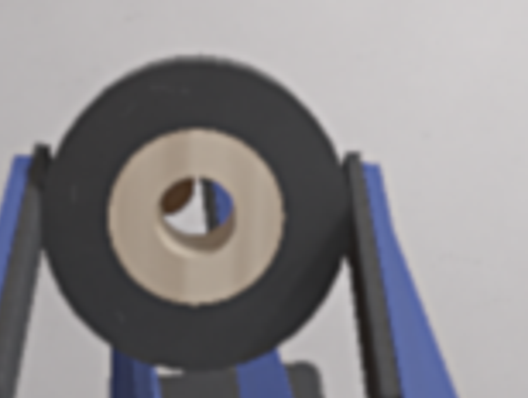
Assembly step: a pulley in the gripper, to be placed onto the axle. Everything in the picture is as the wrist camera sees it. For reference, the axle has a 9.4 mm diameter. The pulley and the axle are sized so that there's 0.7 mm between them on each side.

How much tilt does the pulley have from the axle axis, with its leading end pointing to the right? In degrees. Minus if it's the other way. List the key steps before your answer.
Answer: Leading end at (196, 196)
10 mm back along its center line: (196, 214)
If it were straight, that would be at (196, 214)
The difference has a component of 0.0 px to the left
At about 7.52 px/mm, that's 0.0 / 7.52 = 0.0 mm
Its back end leans asin(0.0 / 10) = 0° that way
=> 0
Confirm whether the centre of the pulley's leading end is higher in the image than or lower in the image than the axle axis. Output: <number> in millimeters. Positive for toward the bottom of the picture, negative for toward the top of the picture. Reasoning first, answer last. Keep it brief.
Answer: Leading end at (196, 196), axle at (163, 184)
Gap along the axis ≈ 1.0 mm
Pushed straight on, it lands at (196, 194)
Its miss has a component of 10.2 px toward the bottom of the picture
Scale that way ≈ 6.89 px/mm
Offset = 10.2 / 6.89 = 1.5 mm
=> 1.5
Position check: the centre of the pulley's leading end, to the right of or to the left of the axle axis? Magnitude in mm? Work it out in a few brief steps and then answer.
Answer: Leading end at (196, 196), axle at (163, 184)
Gap along the axis ≈ 1.0 mm
Pushed straight on, it lands at (196, 194)
Its miss has a component of 32.7 px to the right
Scale that way ≈ 6.91 px/mm
Offset = 32.7 / 6.91 = 4.7 mm
=> 4.7 mm right
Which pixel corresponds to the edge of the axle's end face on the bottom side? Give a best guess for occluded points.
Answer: (163, 216)
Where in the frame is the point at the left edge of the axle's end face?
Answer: (131, 184)
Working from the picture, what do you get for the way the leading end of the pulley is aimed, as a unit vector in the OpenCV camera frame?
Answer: [-0.01, -0.01, 1.00]
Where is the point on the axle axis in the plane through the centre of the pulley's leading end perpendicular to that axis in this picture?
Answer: (163, 186)
